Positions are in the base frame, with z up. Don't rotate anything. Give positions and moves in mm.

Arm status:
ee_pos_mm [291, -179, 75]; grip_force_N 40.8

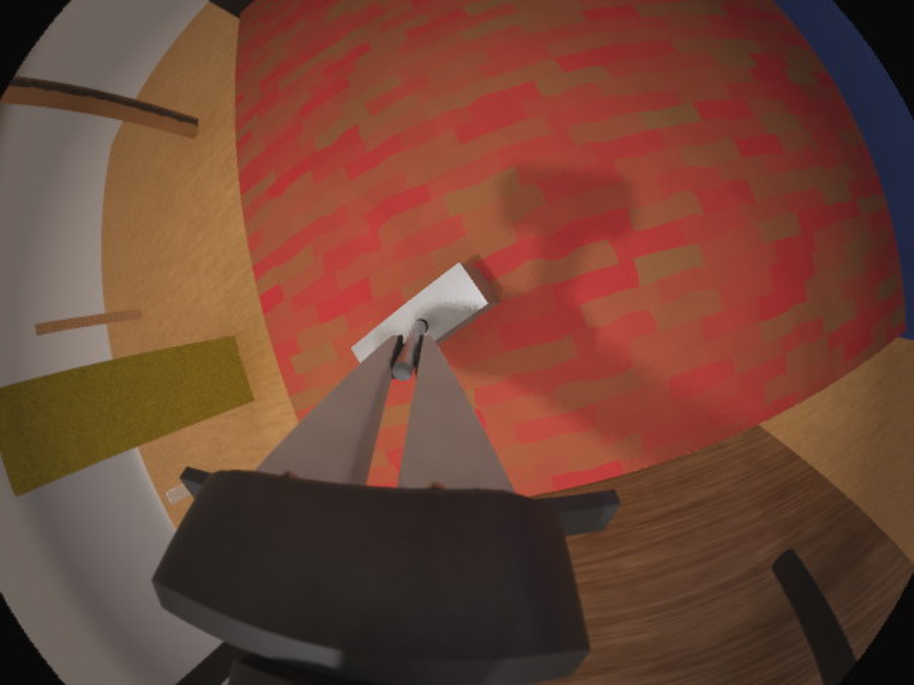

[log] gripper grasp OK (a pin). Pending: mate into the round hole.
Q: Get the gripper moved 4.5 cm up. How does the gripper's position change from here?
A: [0, 0, 45]
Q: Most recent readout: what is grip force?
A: 40.8 N
